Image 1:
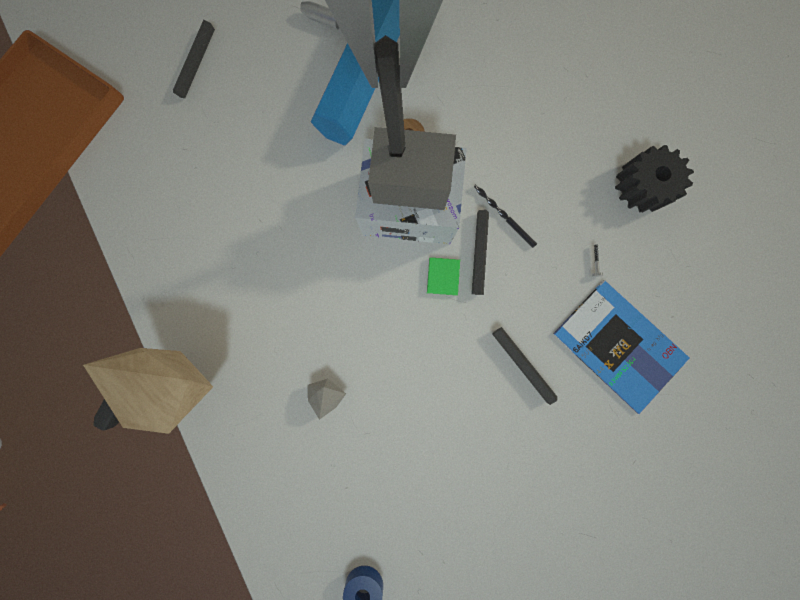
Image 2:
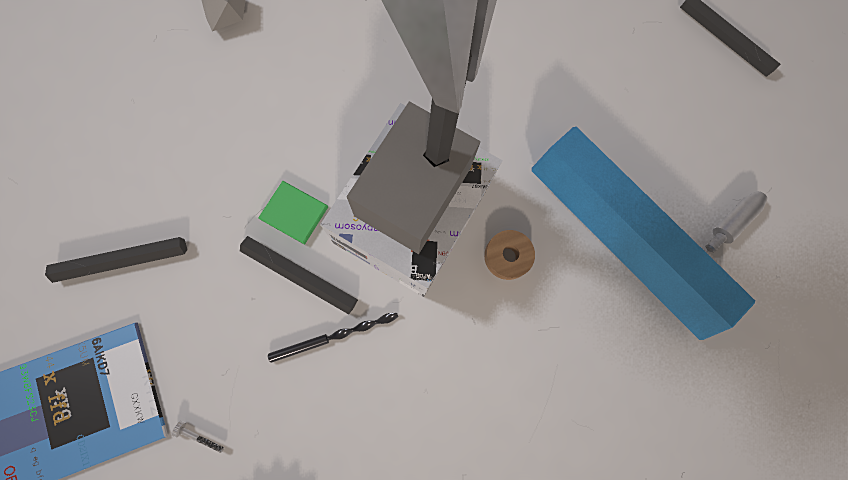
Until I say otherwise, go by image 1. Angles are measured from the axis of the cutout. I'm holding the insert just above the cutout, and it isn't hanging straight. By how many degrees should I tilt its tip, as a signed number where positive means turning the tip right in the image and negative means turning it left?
-2°
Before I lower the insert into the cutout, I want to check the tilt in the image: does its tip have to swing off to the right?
No
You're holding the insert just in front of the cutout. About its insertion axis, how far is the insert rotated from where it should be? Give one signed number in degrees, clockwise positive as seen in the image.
-6°
